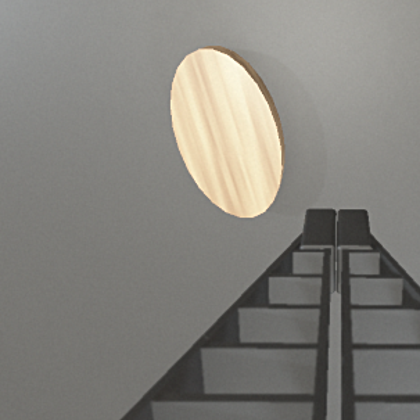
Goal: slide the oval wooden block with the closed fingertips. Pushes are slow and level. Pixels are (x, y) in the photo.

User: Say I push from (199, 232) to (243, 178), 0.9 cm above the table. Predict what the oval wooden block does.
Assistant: It slides, and turns counterclockwise by about 25° (seen from above).
